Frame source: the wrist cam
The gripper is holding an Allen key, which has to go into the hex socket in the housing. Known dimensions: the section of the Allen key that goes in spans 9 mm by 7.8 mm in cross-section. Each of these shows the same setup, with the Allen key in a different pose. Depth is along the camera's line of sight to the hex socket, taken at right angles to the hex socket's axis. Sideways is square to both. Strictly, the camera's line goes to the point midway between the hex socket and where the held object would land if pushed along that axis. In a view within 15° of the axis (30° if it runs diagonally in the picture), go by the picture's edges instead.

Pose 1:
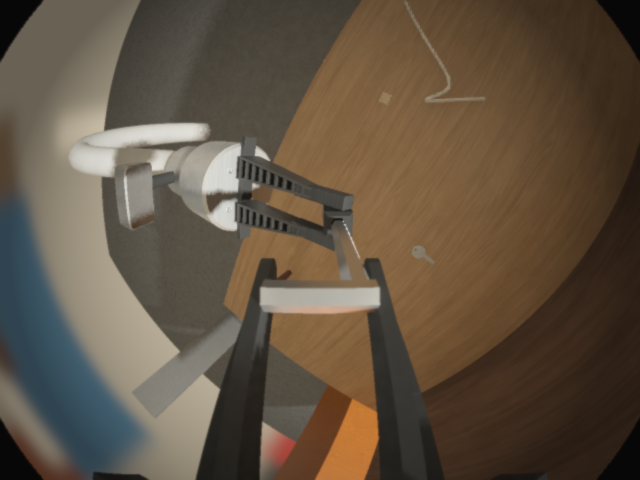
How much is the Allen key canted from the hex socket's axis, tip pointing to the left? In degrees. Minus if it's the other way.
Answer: 0
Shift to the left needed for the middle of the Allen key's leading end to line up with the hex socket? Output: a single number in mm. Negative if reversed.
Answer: 0.0

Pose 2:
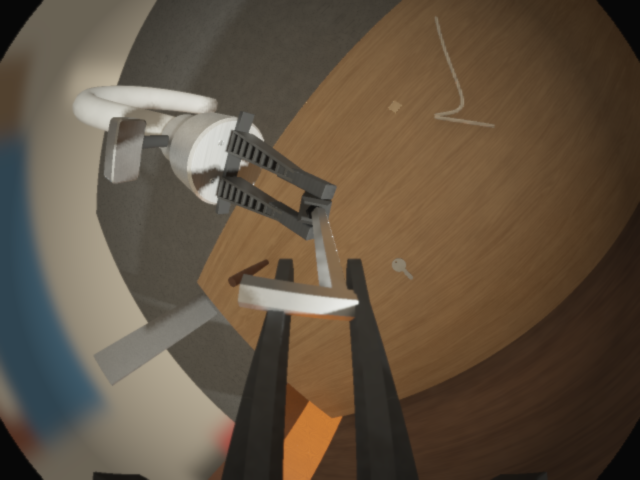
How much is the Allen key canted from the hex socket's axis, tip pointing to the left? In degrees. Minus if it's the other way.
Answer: +4
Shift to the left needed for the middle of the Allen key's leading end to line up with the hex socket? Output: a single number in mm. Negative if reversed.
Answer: +3.1

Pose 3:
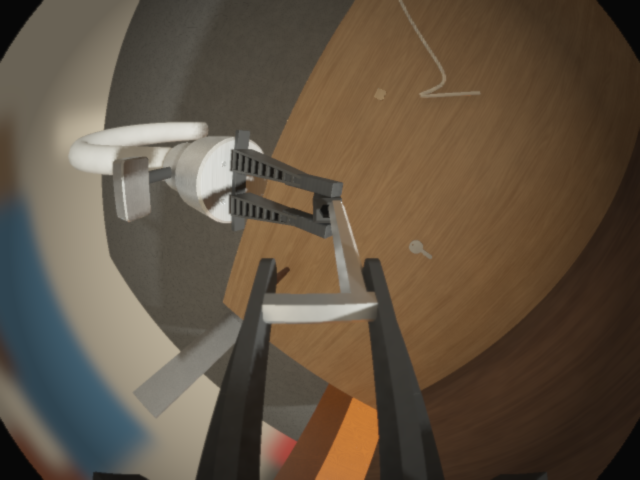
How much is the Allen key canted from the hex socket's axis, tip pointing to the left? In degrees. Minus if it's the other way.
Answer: +1
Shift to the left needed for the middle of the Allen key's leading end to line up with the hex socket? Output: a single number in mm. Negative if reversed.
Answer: +4.9

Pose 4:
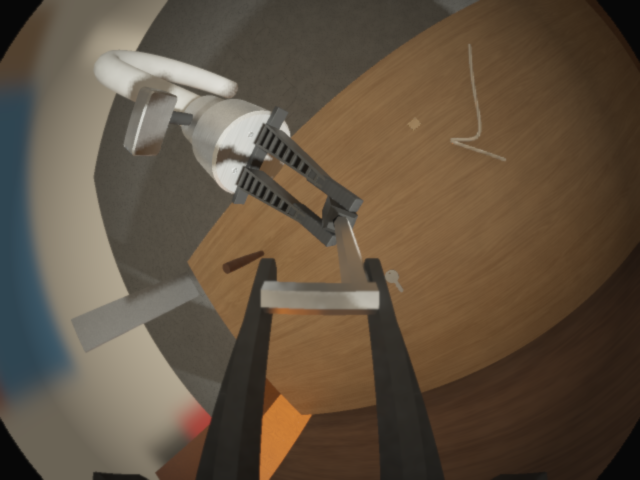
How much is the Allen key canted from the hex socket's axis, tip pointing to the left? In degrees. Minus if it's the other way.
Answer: -1
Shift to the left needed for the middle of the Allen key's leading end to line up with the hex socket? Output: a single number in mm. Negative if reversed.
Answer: +0.5

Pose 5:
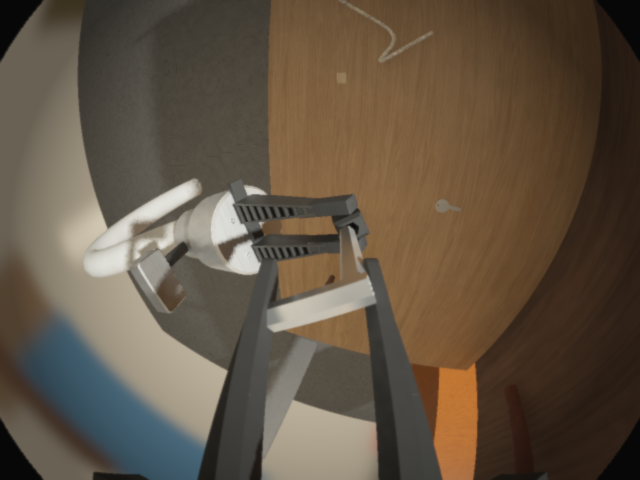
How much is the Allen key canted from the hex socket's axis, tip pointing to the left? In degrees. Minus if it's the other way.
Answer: -3
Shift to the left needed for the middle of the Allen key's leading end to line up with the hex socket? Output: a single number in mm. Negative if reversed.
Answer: -3.4

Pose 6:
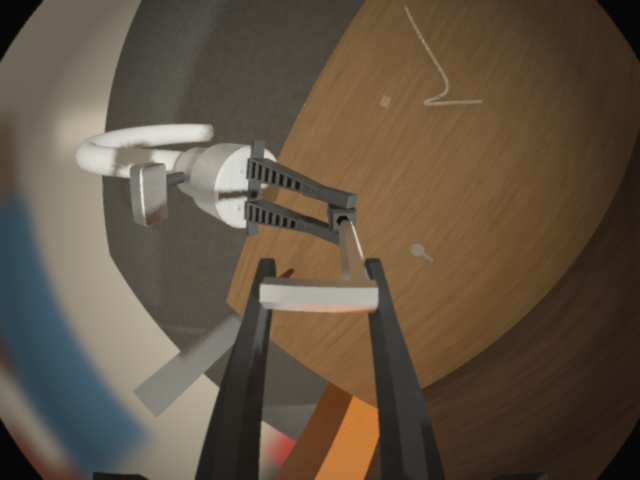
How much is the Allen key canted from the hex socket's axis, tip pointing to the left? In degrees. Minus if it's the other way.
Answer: -4

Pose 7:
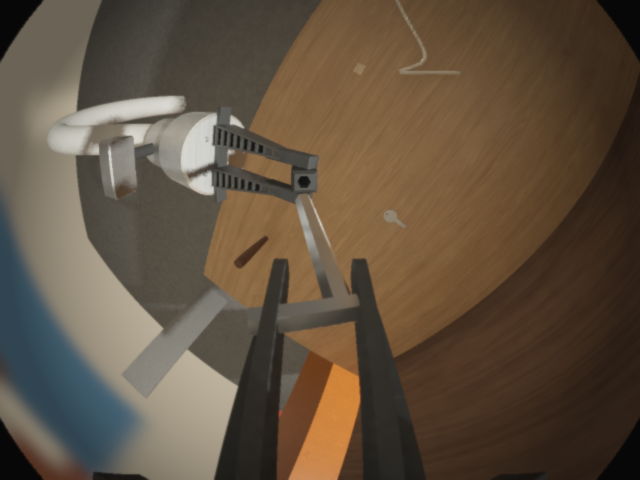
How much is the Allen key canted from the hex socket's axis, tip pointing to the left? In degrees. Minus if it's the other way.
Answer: +7
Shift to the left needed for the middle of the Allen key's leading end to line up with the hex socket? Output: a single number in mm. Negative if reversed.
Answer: -1.5

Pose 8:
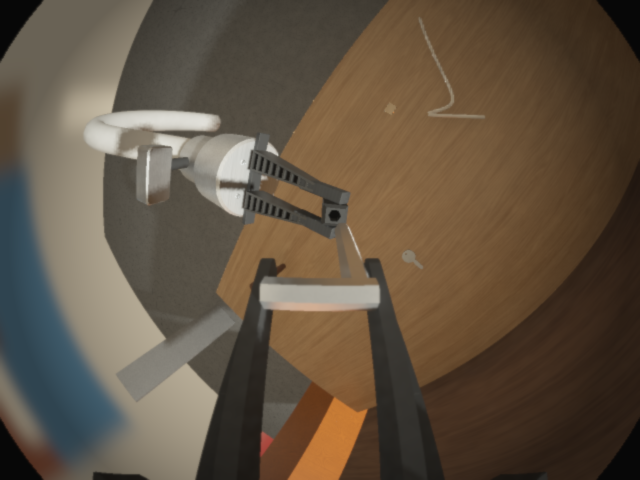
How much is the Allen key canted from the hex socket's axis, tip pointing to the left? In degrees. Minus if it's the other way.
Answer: -1
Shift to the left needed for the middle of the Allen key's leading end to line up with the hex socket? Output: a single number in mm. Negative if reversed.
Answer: +2.9
